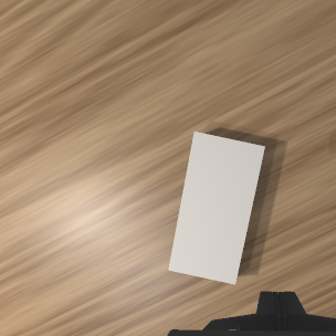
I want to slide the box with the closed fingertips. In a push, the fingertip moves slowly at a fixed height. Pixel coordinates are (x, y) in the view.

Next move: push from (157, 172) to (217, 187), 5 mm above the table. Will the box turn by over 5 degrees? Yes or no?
Yes

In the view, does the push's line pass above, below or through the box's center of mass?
Above it

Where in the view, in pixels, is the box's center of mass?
(217, 208)
